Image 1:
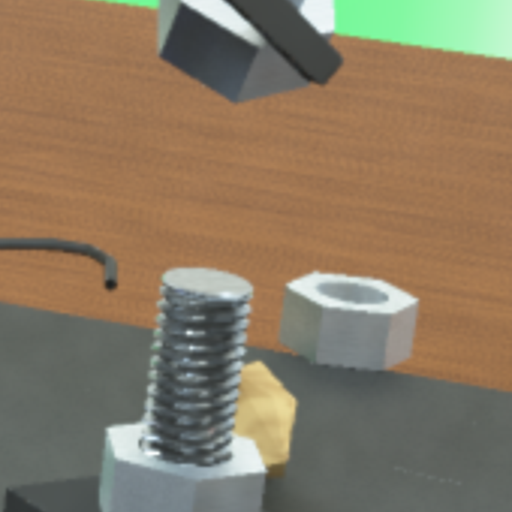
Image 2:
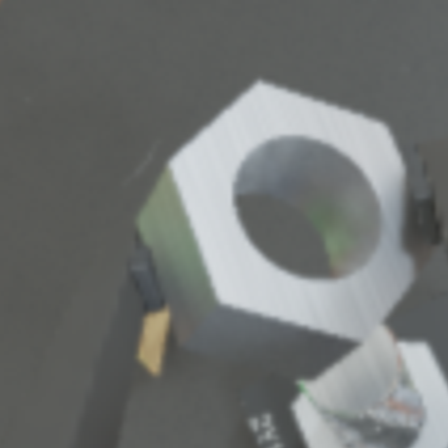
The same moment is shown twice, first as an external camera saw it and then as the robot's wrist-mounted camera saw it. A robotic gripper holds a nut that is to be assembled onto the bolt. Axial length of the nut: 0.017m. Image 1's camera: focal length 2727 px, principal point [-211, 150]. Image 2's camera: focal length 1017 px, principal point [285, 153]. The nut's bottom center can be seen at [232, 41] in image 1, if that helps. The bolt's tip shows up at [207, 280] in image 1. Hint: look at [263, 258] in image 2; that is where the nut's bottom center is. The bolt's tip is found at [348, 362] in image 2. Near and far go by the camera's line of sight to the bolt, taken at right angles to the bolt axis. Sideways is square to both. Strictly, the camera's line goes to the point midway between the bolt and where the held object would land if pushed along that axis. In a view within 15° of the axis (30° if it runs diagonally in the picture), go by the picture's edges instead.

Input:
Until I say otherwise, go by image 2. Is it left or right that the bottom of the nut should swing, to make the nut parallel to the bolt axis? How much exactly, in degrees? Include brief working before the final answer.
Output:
Bottom at [263, 258]
10 mm back along its center line: [289, 228]
If it were straight, that would be at [245, 229]
The difference has a component of 38.2 px right
At about 7.63 px/mm, that's 38.2 / 7.63 = 5.0 mm
Its rear end leans asin(5.0 / 10) = 30° that way, so its bottom points left
So: Right, 30°
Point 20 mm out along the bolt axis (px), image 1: [219, 190]
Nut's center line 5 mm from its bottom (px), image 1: [239, 24]
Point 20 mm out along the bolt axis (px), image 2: [328, 327]
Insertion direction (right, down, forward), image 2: [0.21, 0.47, 0.86]
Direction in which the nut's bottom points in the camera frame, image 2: [-0.36, 0.48, 0.80]
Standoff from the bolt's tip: 51.3 mm
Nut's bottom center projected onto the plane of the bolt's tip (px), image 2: [328, 364]
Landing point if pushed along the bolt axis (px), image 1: [202, 275]

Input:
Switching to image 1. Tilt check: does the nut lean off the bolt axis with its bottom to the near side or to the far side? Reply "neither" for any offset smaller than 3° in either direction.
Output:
Far side
